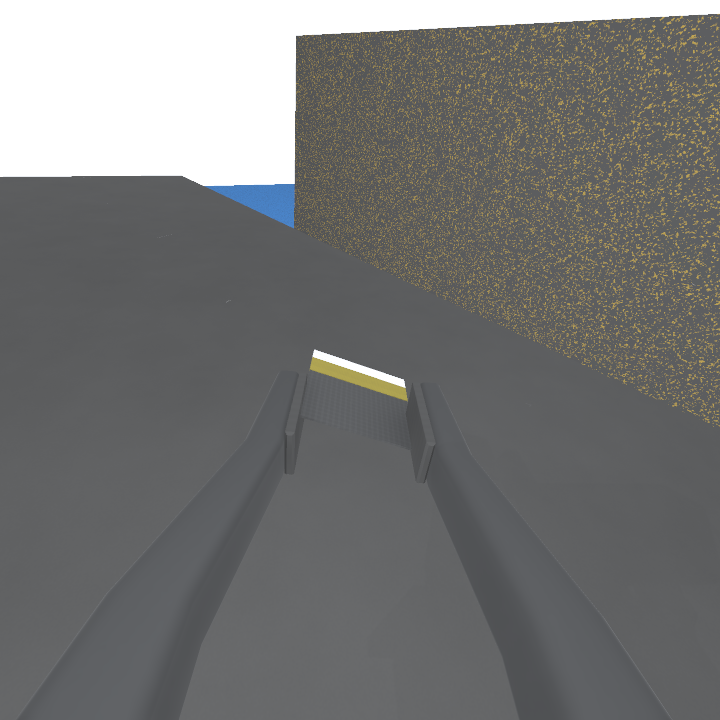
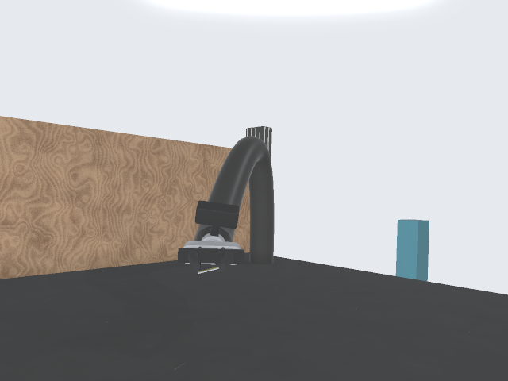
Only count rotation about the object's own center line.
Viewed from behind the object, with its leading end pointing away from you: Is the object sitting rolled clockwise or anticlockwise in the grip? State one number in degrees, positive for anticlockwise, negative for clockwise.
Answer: -15.4
